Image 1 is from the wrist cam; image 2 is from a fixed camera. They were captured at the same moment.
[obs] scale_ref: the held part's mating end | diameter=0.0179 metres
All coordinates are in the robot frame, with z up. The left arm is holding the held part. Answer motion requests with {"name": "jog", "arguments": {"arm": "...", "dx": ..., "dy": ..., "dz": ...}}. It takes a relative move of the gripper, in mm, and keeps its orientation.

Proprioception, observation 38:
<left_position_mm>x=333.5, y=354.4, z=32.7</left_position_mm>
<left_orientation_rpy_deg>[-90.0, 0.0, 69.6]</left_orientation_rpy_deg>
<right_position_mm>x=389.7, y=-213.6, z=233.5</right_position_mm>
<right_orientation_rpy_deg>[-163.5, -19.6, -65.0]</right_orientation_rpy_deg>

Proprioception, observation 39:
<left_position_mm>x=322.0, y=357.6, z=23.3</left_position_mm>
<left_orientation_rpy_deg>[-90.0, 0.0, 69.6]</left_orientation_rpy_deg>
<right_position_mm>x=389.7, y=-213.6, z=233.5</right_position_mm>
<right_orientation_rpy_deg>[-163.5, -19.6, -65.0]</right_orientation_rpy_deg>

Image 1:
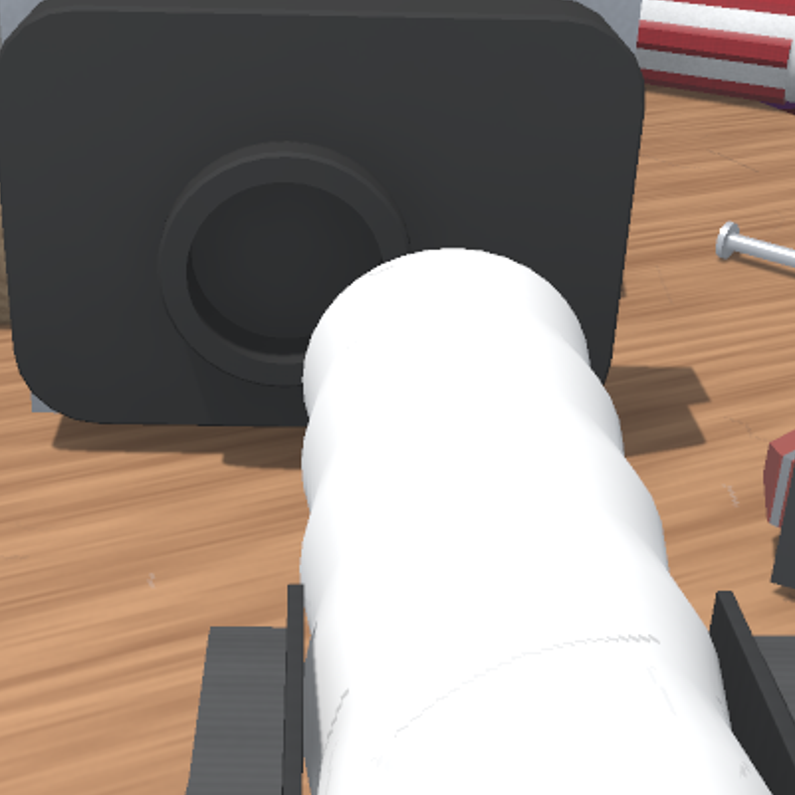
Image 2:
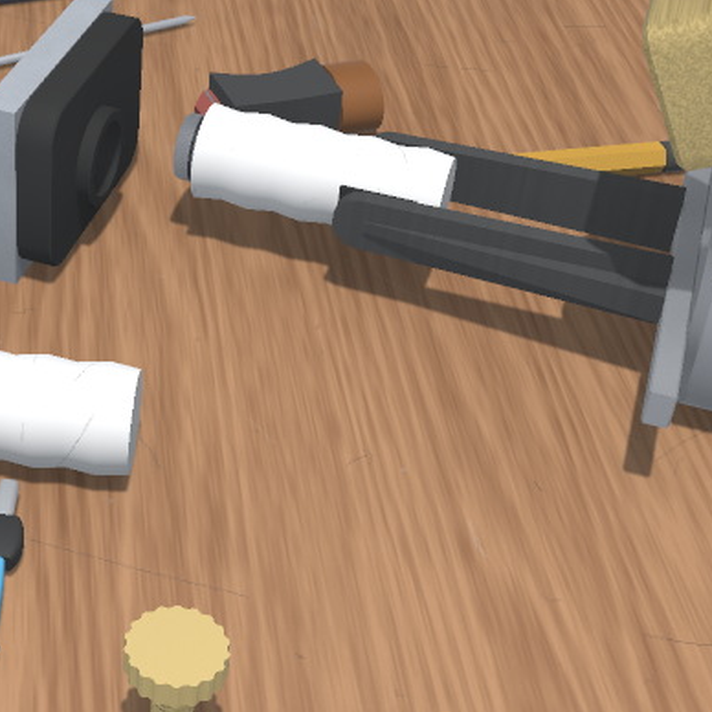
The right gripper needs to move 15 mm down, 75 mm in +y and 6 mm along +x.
{"name": "jog", "arguments": {"arm": "right", "dx": 6.0, "dy": 75.0, "dz": -15.0}}
